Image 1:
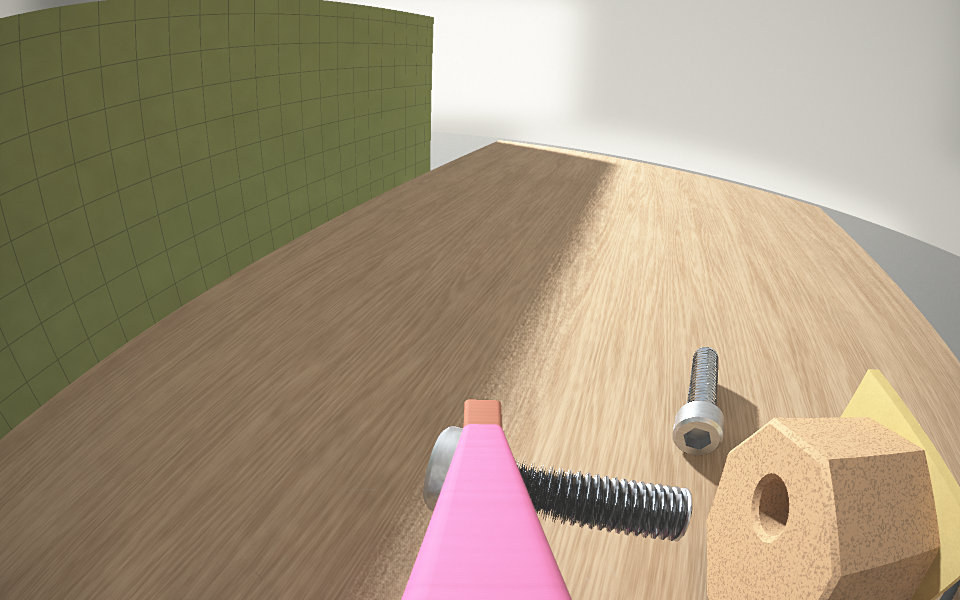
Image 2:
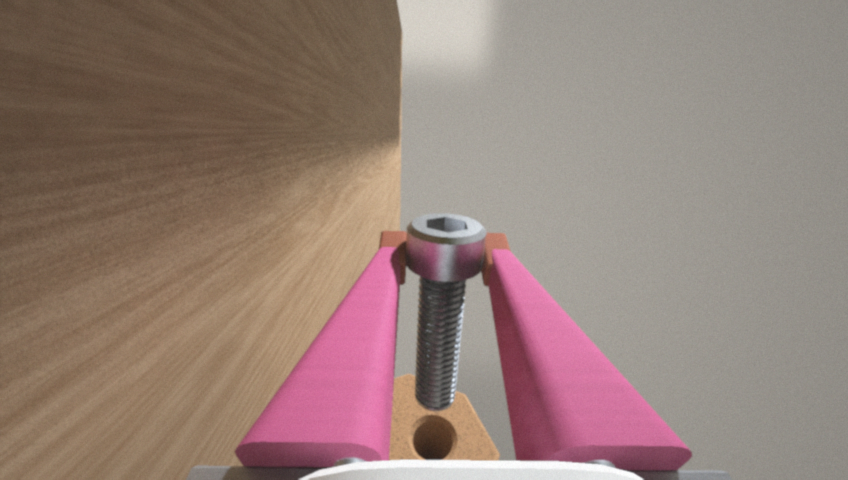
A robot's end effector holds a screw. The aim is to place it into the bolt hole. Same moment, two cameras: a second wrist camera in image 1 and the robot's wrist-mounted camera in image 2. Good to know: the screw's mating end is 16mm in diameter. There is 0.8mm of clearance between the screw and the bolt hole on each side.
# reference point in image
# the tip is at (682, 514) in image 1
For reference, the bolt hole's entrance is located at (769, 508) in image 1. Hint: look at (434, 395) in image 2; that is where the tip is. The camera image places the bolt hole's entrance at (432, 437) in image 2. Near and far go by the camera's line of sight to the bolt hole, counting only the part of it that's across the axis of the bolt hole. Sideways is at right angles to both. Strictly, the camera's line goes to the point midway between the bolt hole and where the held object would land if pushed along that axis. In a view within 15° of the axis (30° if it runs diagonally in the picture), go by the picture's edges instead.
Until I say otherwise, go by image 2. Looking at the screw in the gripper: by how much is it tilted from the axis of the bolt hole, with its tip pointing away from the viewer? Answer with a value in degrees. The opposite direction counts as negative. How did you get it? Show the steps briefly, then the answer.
Tip at (434, 395)
50 mm back along its center line: (442, 282)
If it were straight, that would be at (442, 295)
The difference has a component of 14.1 px away from the viewer
At about 1.94 px/mm, that's 14.1 / 1.94 = 7.3 mm
Its back end leans asin(7.3 / 50) = 8° that way, so its tip points toward the viewer
Answer: -8
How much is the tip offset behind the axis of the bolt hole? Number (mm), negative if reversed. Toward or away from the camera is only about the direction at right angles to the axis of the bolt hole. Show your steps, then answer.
Image 2: tip at (434, 395), bolt hole at (432, 437)
Image 1: tip at (682, 514), bolt hole at (769, 508)
Let g be the gap along the axis, d the offset away from image 2's camera, and s the offset to the right in image 2
s ≈ -0.6 mm
In image 2 it looks 14.2 mm out along the axis: 0.5 g + 0.87 d = 14.2
In image 1 it looks 24.5 mm out along the axis: 0.83 g + 0.27 d - 0.5 s = 24.5
Solving: g = 29.3 mm, d = -0.5 mm
Answer: -0.5
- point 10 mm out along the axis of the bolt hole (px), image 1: (741, 509)
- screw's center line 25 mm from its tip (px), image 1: (597, 502)
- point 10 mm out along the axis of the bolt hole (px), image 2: (434, 424)
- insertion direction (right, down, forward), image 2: [-0.03, 0.86, 0.51]
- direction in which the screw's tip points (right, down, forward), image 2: [-0.04, 0.92, 0.38]
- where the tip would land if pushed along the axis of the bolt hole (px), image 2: (431, 439)
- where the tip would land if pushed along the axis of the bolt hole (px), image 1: (768, 510)
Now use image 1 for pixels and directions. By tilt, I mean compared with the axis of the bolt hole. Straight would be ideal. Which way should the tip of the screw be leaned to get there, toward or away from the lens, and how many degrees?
Away from the lens, 4°
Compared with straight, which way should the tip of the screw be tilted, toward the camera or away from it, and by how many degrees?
Away from the camera, 4°
